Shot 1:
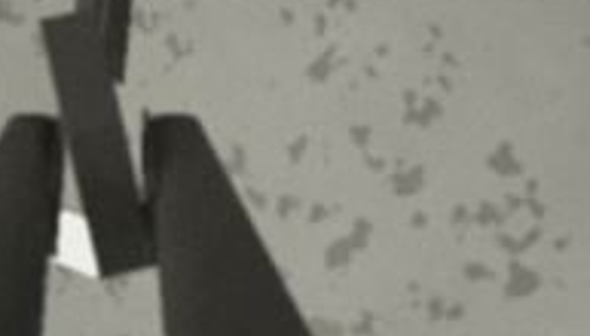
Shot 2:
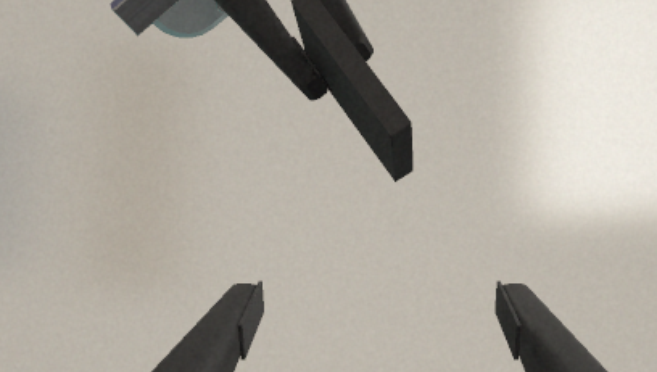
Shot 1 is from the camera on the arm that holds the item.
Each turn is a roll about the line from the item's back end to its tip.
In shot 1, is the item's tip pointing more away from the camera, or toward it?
away
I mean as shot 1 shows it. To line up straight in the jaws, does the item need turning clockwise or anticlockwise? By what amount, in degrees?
13.2° clockwise
